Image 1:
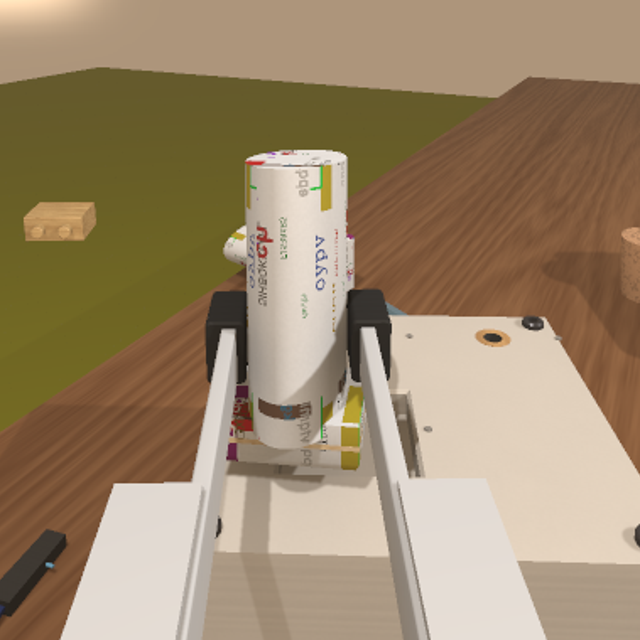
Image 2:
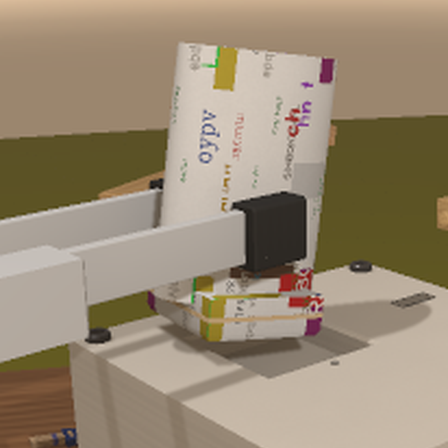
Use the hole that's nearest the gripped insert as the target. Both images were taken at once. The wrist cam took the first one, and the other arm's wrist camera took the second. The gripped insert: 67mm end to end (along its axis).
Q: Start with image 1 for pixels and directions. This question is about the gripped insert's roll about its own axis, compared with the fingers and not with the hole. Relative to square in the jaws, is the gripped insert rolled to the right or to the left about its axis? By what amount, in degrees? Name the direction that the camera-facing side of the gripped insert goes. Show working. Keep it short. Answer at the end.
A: Across its leading end, its midline runs from (238, 427) to (360, 436)
Square in the fingers, that would run from (237, 432) to (360, 431)
So it's rolled about 9° to the left
Answer: Left, 9°
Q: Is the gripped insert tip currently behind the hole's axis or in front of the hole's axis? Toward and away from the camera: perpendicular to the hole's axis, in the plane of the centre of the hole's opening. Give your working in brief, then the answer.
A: Image 1: leading end at (298, 432), hole at (347, 427)
Image 2: leading end at (231, 322), hole at (280, 340)
Let g be the gap along the axis, d the offset away from image 1's camera, and s the offset to the right in image 1
s ≈ -12.0 mm
In image 1 it looks -1.4 mm out along the axis: 0.81 g + 0.59 d + 0.02 s = -1.4
In image 2 it looks -12.1 mm across the axis (right is positive): 0.77 d + 0.63 s = -12.1
Solving: g = 2.9 mm, d = -5.9 mm
Answer: In front
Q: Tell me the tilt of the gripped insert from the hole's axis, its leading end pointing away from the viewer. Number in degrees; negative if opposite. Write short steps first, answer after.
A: Leading end at (298, 432)
50 mm back along its center line: (297, 228)
If it were straight, that would be at (296, 239)
The difference has a component of 12.8 px away from the viewer
At about 1.6 px/mm, that's 12.8 / 1.6 = 8.0 mm
Its rear end leans asin(8.0 / 50) = 9° that way, so its leading end points toward the viewer
Answer: -9
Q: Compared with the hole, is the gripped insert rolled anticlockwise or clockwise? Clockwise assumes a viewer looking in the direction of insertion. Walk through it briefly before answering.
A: Across its leading end, its midline runs from (238, 427) to (360, 436)
Matched to the hole, that would run from (237, 431) to (360, 433)
So it's rolled about 6° clockwise
Answer: Clockwise
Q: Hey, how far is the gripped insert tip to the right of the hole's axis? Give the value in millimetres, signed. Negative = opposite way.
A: -12.0
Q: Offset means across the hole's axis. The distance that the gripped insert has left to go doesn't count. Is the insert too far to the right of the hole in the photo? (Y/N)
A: N
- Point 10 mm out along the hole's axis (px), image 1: (348, 392)
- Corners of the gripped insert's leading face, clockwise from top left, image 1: (252, 400), (364, 408), (355, 470), (222, 459)
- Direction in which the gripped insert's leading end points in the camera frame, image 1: [0.01, 1.00, 0.08]
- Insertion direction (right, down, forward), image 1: [0.01, 0.97, 0.24]
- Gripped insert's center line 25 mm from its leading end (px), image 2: (241, 222)
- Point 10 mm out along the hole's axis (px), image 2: (279, 301)
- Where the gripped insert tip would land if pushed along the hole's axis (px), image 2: (231, 333)
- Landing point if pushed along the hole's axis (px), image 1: (299, 442)
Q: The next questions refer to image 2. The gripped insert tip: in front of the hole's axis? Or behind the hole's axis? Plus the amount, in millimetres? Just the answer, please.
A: Behind, 5.9 mm
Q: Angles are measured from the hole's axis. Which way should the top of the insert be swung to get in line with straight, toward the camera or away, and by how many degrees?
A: Toward the camera, 6°
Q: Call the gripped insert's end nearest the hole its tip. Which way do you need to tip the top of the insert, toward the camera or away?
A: toward
